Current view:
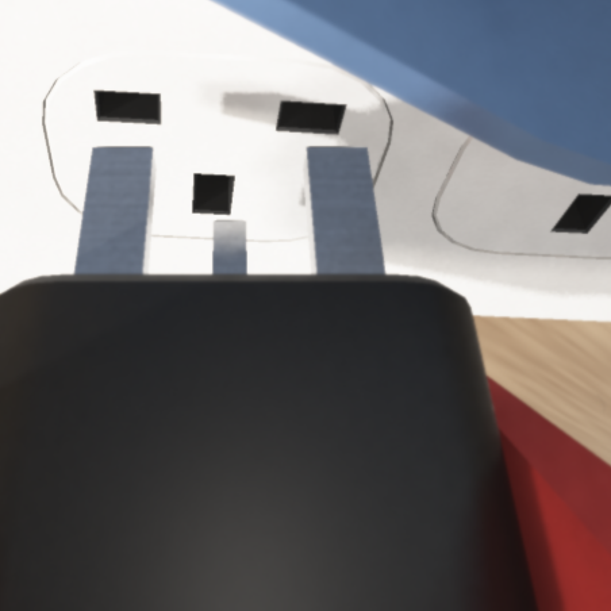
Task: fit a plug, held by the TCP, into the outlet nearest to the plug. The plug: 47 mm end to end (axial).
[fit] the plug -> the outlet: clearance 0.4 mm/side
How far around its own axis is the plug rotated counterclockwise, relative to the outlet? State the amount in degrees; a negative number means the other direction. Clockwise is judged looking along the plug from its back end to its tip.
+3.8

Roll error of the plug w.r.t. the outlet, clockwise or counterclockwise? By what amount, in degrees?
3.8 degrees counterclockwise

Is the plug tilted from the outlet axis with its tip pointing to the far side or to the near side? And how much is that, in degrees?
3.2 degrees to the near side

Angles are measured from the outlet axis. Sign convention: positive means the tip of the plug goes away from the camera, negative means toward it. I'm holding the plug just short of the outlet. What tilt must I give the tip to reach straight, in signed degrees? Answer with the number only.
3.2

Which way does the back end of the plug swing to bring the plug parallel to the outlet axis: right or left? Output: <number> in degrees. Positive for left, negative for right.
+1.0

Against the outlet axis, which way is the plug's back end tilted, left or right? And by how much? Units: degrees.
1.0 degrees right

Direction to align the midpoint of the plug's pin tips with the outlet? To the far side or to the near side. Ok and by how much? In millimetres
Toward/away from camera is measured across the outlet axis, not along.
5.1 mm to the far side

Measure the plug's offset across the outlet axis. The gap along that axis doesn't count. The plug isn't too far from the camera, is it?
No, it isn't.
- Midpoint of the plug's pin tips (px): (229, 202)
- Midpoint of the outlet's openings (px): (215, 161)
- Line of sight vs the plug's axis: 58.2 degrees

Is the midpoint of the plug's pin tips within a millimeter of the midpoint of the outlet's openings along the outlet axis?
No
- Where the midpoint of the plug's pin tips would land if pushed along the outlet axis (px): (231, 136)
